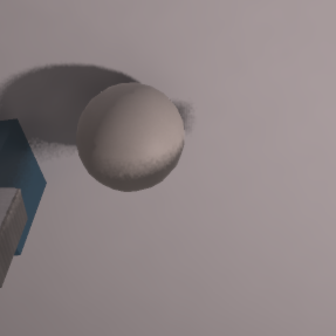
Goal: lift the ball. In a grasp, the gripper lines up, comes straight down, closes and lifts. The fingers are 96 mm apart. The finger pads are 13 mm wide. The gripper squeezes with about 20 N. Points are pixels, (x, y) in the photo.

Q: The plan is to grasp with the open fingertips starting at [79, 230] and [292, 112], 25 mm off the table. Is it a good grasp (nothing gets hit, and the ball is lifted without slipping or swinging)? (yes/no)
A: no
